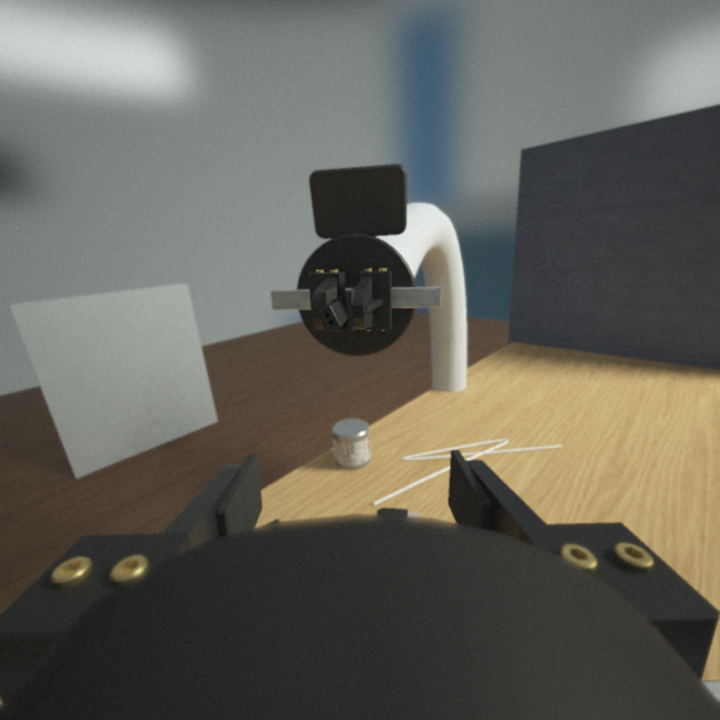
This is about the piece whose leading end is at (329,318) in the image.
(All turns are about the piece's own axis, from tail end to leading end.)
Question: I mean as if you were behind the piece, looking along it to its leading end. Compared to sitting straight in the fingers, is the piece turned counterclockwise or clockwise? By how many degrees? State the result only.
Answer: clockwise, 26 degrees
